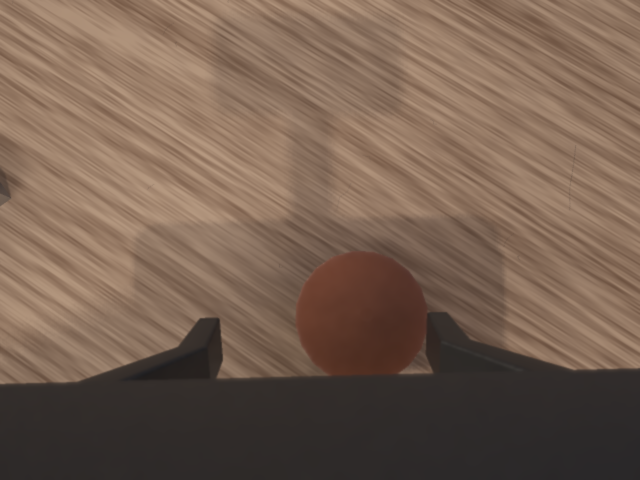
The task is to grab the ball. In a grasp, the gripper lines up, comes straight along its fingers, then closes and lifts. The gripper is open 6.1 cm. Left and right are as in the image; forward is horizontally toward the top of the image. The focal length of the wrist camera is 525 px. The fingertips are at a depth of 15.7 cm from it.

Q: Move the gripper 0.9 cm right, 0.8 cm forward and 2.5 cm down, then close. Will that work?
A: Yes.

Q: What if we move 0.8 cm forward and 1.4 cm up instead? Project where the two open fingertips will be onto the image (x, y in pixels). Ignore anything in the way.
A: [212, 311] and [434, 305]
